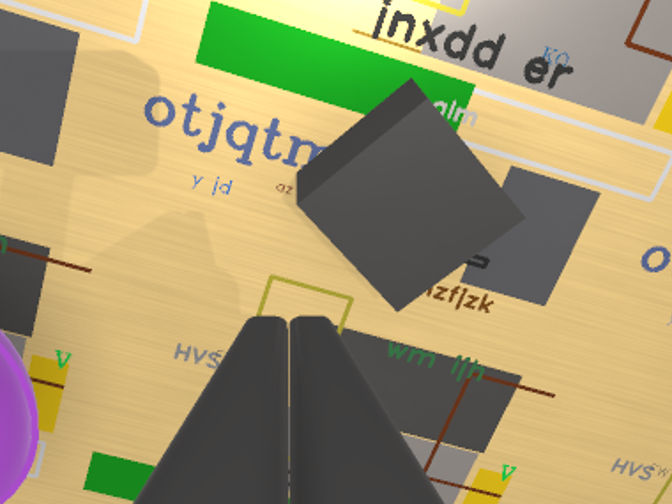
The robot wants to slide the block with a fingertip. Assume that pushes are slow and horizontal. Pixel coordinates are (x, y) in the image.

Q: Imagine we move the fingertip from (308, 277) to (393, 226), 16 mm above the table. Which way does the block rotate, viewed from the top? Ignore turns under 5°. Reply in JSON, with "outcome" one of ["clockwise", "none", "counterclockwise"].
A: {"outcome": "counterclockwise"}
